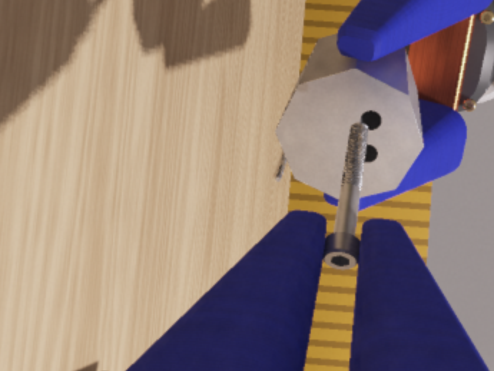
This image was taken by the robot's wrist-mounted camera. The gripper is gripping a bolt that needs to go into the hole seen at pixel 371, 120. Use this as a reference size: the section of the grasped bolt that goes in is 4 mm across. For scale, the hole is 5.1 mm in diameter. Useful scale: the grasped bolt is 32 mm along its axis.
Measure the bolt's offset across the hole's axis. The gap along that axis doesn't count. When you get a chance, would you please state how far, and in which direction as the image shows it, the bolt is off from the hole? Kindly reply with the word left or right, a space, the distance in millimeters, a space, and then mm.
left 2.4 mm
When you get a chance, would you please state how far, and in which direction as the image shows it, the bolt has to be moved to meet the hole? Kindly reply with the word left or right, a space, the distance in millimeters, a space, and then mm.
right 2.4 mm
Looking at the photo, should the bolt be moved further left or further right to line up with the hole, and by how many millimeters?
Further right, 2.4 mm
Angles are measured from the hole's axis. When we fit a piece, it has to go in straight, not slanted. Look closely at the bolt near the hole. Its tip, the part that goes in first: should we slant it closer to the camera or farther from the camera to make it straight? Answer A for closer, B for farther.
B
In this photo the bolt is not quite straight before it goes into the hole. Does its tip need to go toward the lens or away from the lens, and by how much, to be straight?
Away from the lens, 18°
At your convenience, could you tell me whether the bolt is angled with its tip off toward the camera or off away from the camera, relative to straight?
Toward
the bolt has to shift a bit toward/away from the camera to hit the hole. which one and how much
away, 2.6 mm
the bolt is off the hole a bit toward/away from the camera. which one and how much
toward, 2.6 mm
